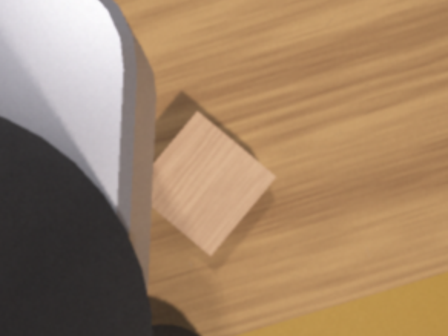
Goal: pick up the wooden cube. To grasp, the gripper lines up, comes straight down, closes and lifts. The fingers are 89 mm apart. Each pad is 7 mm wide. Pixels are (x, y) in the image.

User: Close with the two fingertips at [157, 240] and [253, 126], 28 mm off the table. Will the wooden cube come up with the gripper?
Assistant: Yes
